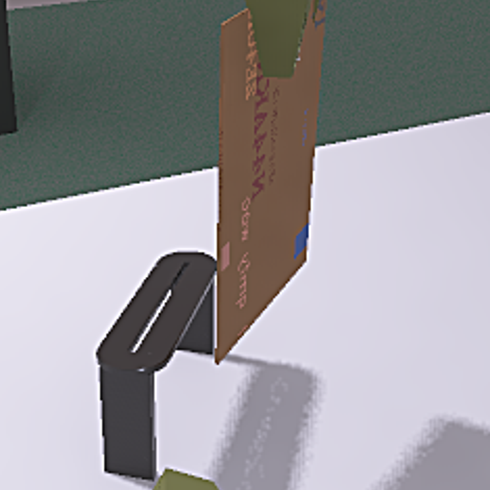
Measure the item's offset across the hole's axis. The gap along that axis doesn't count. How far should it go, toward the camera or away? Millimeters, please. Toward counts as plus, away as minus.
-11.2 mm
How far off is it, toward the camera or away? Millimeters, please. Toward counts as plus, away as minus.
+11.2 mm
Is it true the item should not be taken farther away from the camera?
No
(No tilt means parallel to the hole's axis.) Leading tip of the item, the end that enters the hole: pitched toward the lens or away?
Away
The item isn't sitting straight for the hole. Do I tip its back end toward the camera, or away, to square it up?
Away
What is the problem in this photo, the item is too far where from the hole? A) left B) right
B
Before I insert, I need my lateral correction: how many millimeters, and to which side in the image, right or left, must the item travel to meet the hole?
28.0 mm, left
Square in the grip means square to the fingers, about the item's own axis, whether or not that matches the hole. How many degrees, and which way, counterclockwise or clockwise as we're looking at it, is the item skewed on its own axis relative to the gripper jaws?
15 degrees clockwise
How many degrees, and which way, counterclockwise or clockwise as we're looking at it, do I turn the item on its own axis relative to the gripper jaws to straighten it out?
15 degrees counterclockwise
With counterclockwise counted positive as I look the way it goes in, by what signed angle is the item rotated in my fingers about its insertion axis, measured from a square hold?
-15°
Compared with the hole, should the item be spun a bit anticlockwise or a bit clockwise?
anticlockwise
